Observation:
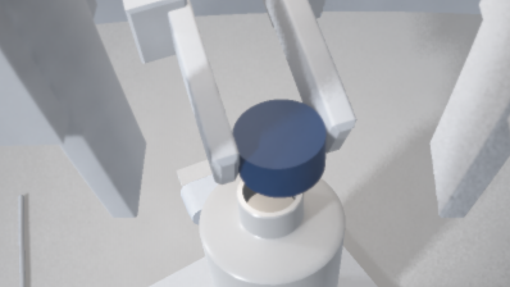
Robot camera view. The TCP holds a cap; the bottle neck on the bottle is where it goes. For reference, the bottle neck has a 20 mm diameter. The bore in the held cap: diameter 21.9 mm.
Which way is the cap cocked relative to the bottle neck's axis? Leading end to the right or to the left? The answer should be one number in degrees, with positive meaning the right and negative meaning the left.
2

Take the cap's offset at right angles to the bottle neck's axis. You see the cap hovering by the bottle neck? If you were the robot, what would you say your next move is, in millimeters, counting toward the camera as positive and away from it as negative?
+2 mm

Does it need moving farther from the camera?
No.

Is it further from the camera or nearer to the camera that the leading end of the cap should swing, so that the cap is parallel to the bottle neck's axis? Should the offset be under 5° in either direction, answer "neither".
neither

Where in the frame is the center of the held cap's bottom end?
(281, 162)

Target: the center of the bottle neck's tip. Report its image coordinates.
(270, 189)

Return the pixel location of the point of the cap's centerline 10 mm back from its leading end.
(279, 139)

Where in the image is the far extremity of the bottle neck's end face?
(269, 164)

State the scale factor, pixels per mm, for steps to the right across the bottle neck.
3.4

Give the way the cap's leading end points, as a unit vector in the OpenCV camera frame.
[0.04, 0.60, 0.80]

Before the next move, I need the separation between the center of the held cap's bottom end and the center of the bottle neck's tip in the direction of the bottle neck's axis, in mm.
9 mm

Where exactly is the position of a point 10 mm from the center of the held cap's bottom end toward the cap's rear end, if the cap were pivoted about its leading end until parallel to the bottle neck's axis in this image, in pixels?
(280, 138)

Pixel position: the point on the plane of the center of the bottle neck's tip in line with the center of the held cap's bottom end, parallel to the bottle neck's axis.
(282, 183)

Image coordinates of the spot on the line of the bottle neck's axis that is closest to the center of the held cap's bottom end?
(268, 169)
